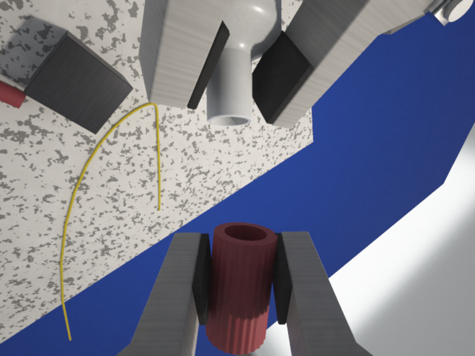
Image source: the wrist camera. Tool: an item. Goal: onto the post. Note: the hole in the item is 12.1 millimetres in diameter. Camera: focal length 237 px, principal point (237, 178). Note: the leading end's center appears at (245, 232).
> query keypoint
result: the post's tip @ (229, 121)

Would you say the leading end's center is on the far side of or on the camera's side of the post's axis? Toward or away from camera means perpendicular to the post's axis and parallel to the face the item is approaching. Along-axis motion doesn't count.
Far side

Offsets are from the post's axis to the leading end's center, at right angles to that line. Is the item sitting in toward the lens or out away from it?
out

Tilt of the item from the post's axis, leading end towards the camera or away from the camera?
Towards

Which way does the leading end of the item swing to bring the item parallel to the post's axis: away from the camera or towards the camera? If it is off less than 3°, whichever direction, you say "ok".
Away

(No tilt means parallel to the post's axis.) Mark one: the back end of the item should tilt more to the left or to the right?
right

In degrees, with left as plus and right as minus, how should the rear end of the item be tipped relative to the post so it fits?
-6°
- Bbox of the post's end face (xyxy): [206, 115, 252, 126]
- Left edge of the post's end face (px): (207, 121)
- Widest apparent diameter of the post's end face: 46 px
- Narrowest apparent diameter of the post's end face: 11 px
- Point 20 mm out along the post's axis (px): (230, 199)
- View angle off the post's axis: 77°
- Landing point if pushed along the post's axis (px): (244, 125)
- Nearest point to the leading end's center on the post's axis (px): (231, 237)
